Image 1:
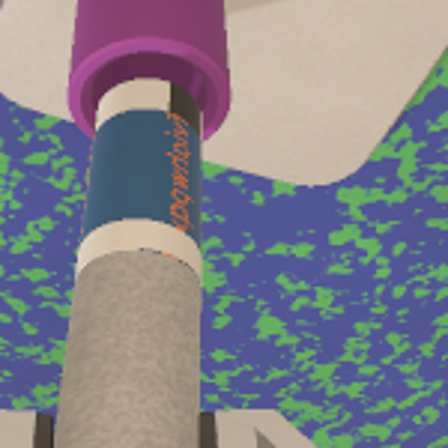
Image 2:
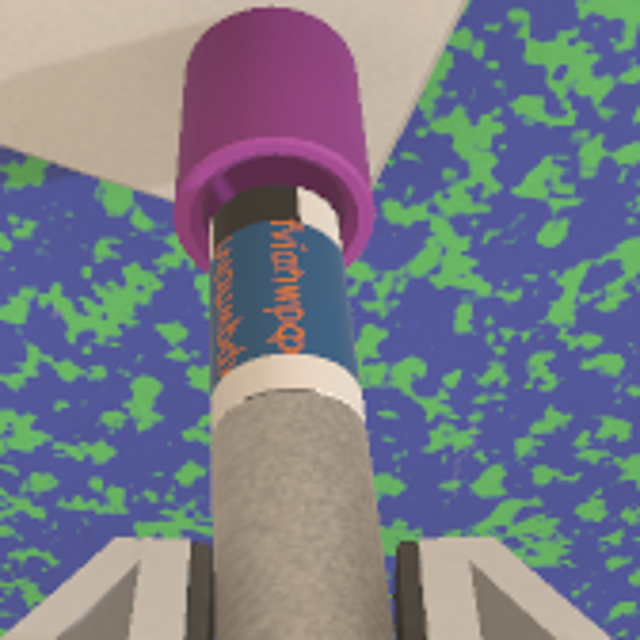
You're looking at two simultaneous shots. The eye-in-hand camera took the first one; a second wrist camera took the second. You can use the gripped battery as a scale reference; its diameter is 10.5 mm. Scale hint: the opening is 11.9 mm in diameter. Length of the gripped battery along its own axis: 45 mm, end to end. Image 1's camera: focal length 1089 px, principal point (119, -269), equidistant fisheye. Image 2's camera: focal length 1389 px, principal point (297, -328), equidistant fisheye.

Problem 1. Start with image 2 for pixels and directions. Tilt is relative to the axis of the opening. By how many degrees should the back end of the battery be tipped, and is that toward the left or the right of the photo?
1.7°, toward the left.

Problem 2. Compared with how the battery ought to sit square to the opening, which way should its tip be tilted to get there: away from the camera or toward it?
Away from the camera

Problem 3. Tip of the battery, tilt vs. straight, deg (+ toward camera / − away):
2.3°
